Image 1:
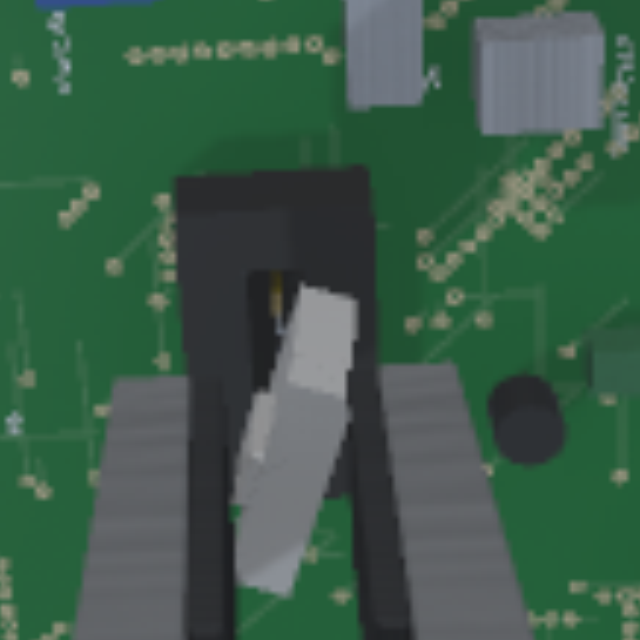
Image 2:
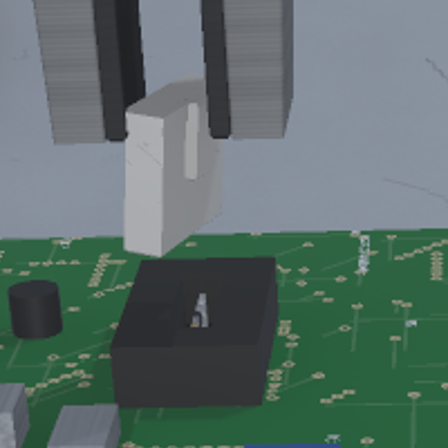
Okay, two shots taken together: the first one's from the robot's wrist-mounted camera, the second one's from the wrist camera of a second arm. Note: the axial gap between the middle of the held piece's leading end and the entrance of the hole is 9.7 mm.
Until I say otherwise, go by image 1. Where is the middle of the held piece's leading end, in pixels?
[301, 377]

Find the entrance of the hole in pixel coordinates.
[281, 360]

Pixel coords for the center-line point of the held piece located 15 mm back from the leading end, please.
[289, 484]

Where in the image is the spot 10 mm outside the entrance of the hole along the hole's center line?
[285, 423]

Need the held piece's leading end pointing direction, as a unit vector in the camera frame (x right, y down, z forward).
[0.16, -0.45, 0.88]

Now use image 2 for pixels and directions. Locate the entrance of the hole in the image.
[196, 300]

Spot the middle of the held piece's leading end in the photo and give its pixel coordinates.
[173, 233]

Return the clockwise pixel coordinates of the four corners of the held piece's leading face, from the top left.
[124, 252], [185, 208], [221, 215], [161, 259]

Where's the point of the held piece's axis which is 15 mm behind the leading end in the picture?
[176, 103]

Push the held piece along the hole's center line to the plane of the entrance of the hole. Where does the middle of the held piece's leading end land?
[180, 312]

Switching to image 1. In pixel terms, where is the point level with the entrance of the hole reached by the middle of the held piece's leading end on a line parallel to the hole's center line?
[296, 318]

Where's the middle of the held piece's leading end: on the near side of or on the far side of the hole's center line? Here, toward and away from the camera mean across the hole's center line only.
Near side

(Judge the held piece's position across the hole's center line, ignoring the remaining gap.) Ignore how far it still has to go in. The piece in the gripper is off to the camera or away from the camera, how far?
To the camera, 4.1 mm.

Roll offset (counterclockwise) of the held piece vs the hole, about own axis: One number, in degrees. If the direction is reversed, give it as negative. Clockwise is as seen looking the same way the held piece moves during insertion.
-18

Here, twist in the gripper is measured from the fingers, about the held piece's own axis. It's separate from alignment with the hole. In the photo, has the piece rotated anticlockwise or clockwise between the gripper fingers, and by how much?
It has rotated 18° clockwise between the fingers.

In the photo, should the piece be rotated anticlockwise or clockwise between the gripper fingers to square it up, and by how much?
It should be rotated 18° anticlockwise between the fingers.

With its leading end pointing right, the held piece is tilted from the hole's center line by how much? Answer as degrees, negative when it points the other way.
+6

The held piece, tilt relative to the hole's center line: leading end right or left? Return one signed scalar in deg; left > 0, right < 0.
-6
